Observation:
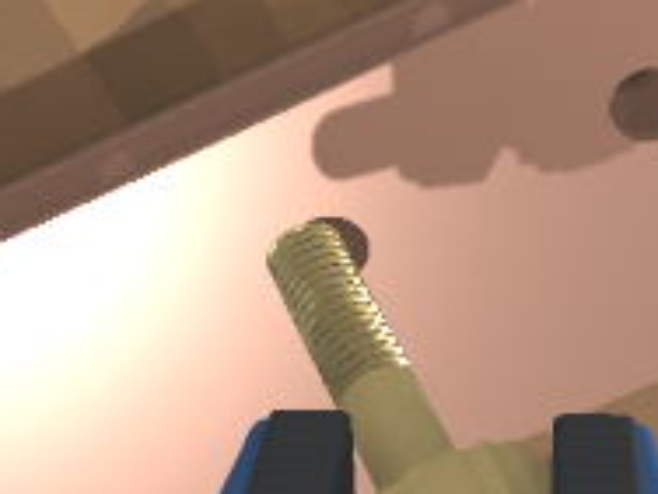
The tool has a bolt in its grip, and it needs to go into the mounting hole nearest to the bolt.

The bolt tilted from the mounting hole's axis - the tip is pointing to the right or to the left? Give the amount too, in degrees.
left, 23 degrees

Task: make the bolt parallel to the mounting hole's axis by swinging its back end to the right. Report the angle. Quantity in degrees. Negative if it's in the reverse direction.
-23

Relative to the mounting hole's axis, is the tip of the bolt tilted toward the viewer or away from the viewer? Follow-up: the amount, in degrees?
toward, 16 degrees

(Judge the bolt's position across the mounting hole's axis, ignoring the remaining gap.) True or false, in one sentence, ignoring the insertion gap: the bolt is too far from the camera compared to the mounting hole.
False, it is not too far from the camera.

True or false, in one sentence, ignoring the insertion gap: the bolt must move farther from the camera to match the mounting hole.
True, it must move farther from the camera.
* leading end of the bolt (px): (301, 248)
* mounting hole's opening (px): (329, 250)
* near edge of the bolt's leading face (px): (306, 222)
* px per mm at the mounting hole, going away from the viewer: 6.0
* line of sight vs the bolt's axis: 53 degrees
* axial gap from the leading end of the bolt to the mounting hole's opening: 13 mm
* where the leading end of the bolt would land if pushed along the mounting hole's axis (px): (304, 193)
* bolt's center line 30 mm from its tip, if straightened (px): (293, 406)
